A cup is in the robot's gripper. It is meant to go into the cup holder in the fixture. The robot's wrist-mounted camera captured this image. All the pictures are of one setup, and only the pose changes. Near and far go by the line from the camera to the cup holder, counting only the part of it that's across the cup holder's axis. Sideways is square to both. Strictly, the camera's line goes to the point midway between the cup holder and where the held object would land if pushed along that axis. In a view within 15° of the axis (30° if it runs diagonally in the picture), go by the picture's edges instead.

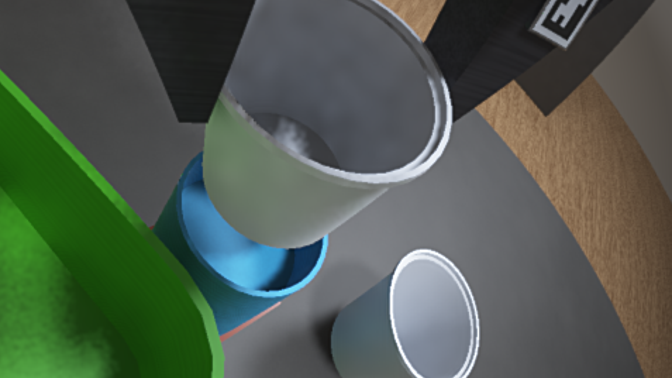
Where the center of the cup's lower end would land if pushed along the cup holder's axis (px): (258, 196)
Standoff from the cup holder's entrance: 10.8 mm

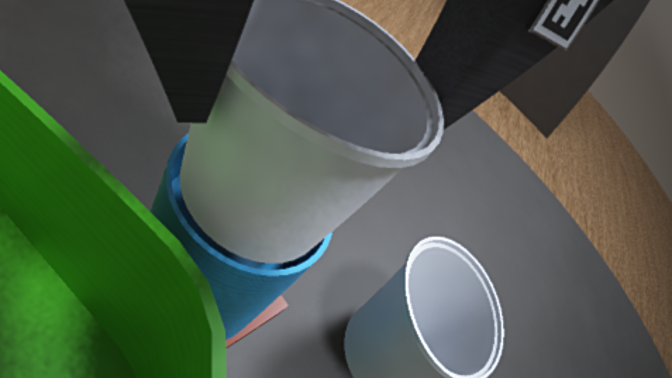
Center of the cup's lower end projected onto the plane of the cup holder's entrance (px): (254, 192)
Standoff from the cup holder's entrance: 0.6 mm

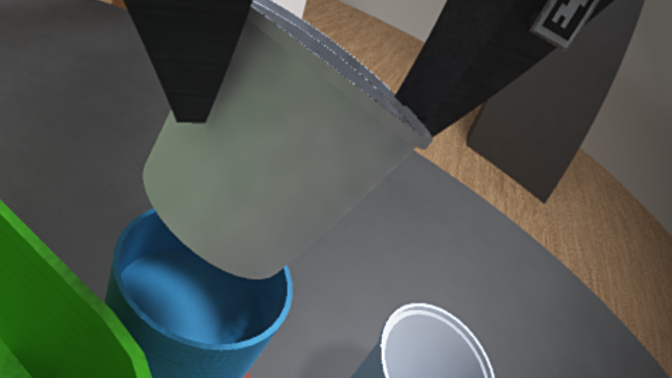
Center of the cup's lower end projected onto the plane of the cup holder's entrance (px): (202, 252)
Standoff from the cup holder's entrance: 14.1 mm

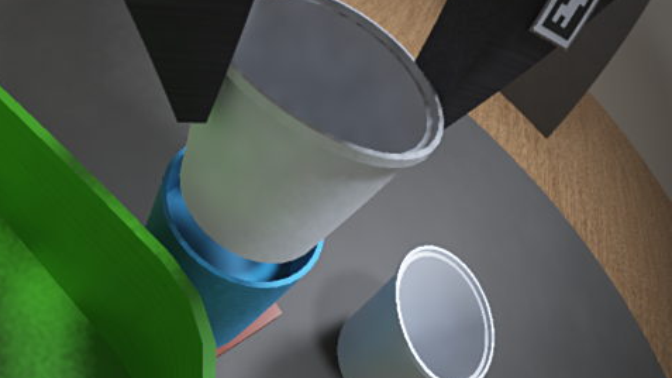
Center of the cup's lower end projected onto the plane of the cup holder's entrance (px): (247, 204)
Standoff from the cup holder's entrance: 5.6 mm

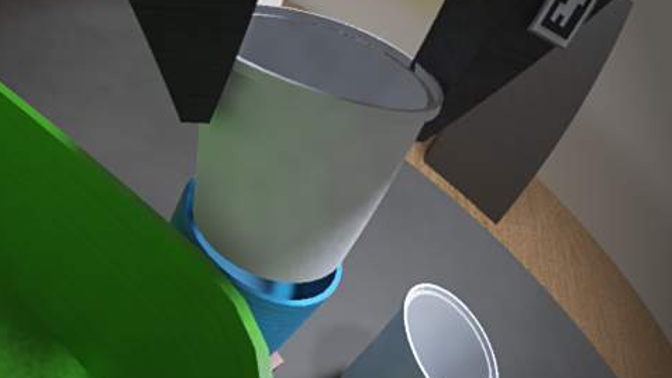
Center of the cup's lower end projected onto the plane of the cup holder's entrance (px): (263, 232)
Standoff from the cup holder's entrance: 4.5 mm

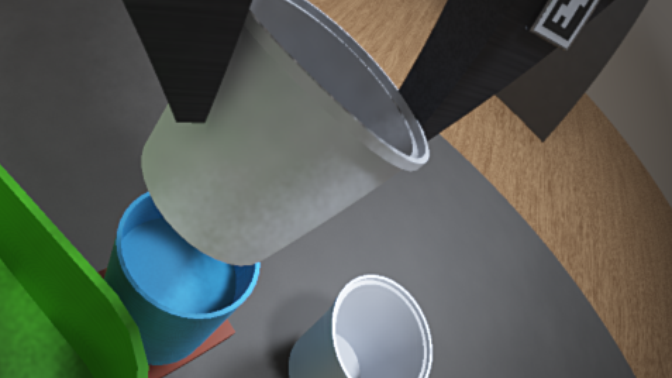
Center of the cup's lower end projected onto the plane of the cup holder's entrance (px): (177, 260)
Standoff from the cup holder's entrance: 33.3 mm

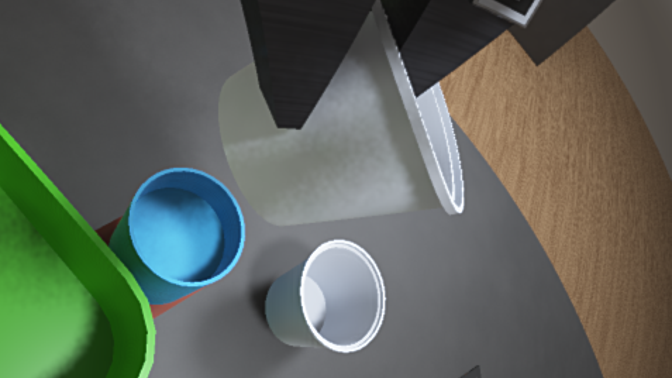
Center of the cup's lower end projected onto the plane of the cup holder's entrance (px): (189, 224)
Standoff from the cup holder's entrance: 61.8 mm

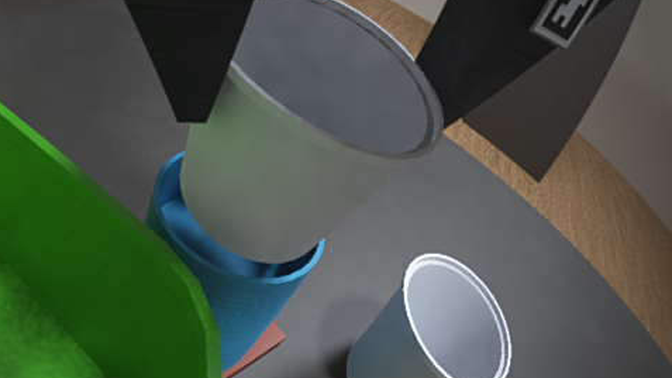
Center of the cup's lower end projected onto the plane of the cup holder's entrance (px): (250, 202)
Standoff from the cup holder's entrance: 3.6 mm
